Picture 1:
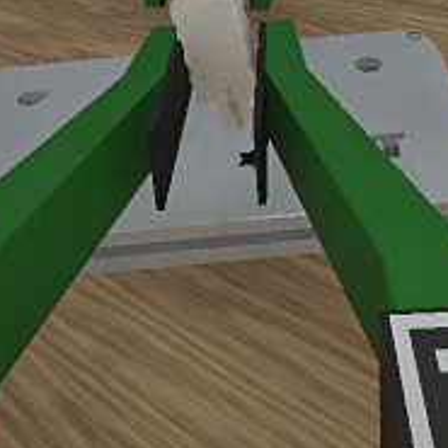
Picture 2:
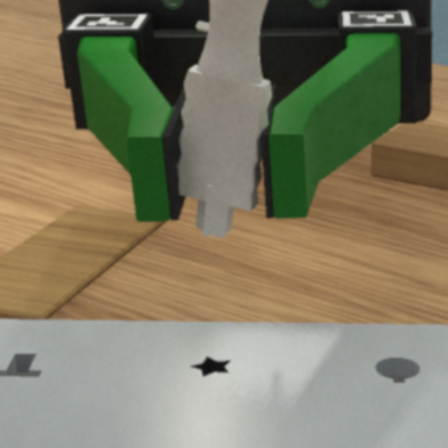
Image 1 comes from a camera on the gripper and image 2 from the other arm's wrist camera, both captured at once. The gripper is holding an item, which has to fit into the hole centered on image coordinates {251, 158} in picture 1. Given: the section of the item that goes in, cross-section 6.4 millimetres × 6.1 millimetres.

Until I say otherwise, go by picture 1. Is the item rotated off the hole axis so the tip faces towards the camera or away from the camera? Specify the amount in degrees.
Towards, 2 degrees
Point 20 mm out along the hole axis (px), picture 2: [208, 262]
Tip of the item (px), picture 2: [213, 231]
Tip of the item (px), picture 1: [238, 120]
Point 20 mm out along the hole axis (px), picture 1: [241, 83]
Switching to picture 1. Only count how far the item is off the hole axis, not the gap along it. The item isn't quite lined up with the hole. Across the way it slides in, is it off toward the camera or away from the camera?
toward
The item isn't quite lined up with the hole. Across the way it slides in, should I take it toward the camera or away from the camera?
away
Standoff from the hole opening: 20 mm
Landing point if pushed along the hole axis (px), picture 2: [217, 332]
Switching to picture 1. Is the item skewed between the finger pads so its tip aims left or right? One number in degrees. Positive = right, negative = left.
10
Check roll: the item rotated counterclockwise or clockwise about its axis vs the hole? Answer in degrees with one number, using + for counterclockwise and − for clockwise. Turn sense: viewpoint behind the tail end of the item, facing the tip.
-12
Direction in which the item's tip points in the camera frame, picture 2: [-0.18, 0.88, 0.45]
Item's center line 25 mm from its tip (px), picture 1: [208, 11]
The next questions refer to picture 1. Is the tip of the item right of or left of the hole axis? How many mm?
Left, 2 mm
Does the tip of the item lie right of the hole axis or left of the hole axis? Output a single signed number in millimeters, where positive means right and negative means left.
-2
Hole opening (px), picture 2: [212, 366]
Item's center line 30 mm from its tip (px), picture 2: [230, 66]
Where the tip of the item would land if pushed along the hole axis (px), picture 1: [250, 201]
